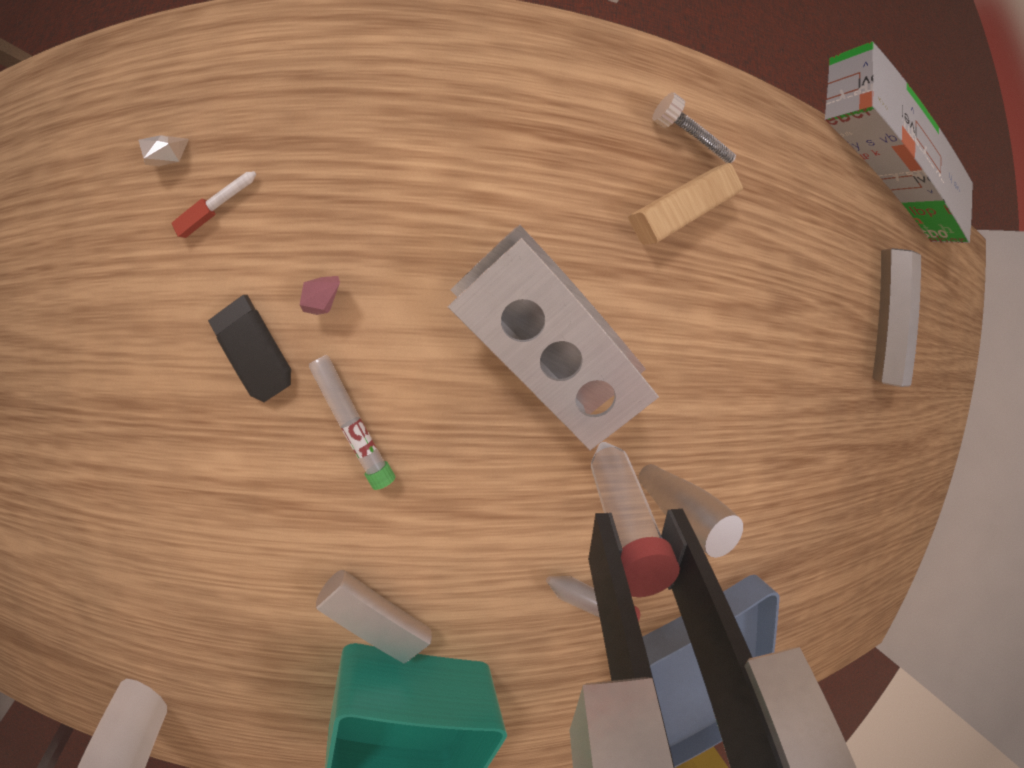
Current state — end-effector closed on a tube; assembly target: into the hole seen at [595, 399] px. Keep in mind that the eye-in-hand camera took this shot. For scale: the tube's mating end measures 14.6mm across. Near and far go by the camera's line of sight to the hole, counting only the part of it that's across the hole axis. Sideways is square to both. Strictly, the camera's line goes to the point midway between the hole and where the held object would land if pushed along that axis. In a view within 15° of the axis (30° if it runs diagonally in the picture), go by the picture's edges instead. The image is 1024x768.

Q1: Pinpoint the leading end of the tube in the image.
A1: [603, 445]
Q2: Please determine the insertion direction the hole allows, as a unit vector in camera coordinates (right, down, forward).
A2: [0.01, -0.40, 0.91]
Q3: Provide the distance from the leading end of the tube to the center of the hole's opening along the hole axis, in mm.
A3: 11.4 mm
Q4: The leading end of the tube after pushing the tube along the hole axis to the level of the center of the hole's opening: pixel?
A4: [598, 431]
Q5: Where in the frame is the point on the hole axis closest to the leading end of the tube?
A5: [600, 411]
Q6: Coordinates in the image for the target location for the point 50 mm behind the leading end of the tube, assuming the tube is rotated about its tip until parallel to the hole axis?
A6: [630, 529]
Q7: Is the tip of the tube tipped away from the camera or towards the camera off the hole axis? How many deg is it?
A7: away, 0.6°
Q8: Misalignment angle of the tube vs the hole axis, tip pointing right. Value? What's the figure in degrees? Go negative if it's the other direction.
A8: -0.8
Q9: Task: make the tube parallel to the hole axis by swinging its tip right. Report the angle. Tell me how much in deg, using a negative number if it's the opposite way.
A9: 0.8
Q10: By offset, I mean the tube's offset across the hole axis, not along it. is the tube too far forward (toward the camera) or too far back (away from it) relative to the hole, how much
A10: too far back, 15.1 mm
